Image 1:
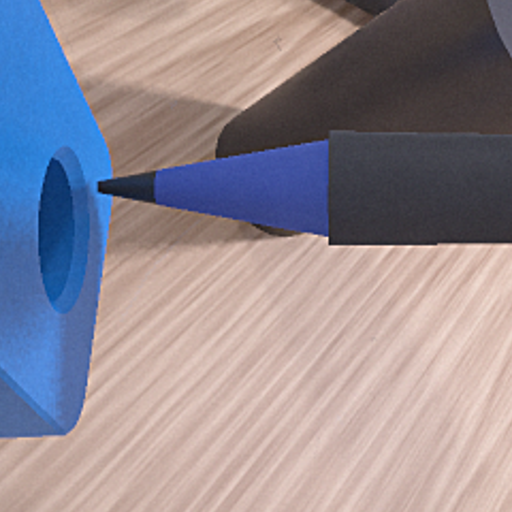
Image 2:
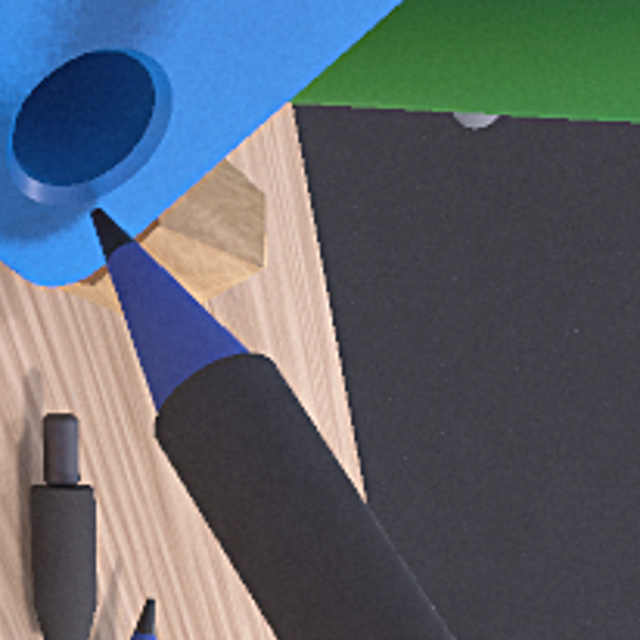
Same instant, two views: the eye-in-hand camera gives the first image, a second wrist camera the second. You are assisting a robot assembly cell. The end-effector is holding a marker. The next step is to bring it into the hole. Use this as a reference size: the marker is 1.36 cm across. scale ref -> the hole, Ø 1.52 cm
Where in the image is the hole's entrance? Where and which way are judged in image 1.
(65, 229)
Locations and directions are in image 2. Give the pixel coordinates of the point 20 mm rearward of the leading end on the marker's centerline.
(189, 360)
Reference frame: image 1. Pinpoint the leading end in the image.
(98, 187)
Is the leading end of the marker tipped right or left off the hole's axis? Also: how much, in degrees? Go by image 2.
1.4 degrees right
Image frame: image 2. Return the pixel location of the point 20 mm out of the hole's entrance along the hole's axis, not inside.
(192, 279)
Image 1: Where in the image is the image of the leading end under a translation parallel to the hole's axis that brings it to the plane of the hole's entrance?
(88, 187)
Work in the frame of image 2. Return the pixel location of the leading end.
(96, 212)
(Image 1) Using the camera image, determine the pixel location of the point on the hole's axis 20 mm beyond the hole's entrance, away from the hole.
(262, 228)
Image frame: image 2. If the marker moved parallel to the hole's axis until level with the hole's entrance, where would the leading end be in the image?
(91, 205)
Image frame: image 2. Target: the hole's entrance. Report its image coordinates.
(91, 130)
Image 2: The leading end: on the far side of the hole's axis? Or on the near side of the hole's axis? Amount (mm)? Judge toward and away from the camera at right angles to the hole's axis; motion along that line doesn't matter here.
8.6 mm to the far side
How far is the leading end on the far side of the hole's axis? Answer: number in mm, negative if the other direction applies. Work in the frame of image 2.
8.6
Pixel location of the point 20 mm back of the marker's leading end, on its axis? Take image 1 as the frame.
(280, 188)
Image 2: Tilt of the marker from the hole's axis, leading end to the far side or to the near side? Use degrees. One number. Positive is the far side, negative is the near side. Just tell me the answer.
-0.6
